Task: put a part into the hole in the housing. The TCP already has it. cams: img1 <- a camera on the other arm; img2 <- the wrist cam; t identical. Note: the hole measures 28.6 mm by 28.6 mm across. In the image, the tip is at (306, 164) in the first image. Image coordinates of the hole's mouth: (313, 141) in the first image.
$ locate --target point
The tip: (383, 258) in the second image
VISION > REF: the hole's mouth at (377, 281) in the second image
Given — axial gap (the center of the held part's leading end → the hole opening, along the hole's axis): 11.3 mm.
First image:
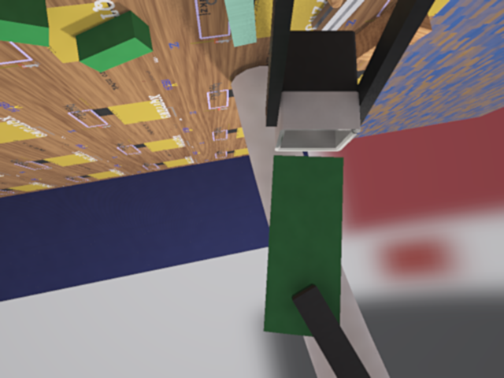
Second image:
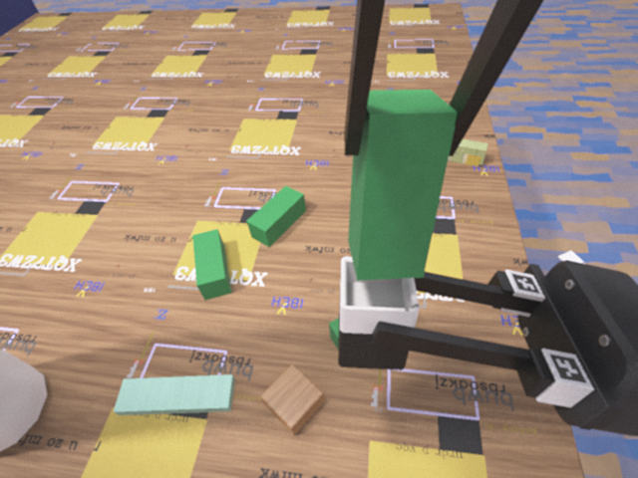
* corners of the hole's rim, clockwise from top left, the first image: (285, 131), (354, 131), (335, 149), (279, 149)
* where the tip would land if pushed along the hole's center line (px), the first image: (305, 140)
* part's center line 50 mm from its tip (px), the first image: (301, 278)

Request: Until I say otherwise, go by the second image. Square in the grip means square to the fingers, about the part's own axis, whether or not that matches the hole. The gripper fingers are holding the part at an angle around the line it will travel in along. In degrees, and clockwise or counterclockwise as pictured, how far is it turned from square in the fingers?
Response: 4.6 degrees, counterclockwise

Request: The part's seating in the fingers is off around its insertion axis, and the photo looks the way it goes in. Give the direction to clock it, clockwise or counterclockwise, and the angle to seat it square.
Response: clockwise, 4.6°

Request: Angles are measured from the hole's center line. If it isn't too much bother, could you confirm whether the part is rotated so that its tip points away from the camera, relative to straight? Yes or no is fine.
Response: No

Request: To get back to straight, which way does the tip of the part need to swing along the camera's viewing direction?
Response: Away from the camera
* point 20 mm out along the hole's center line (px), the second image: (382, 248)
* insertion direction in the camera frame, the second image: [0.00, 0.78, 0.63]

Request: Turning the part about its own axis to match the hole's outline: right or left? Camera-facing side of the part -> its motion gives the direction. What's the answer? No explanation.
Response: left

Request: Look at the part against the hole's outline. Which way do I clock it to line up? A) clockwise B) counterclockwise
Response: A

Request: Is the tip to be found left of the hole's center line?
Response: no

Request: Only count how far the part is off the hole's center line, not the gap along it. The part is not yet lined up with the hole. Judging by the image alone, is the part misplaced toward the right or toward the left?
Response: Toward the right

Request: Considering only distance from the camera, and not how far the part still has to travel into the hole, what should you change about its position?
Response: Move it closer to the camera

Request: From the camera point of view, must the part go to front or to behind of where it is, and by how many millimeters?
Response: To front, 4 mm
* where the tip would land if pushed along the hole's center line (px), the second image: (380, 276)

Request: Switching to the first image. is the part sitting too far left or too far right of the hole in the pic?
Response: too far left

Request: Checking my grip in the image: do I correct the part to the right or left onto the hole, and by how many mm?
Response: Right, 3 mm
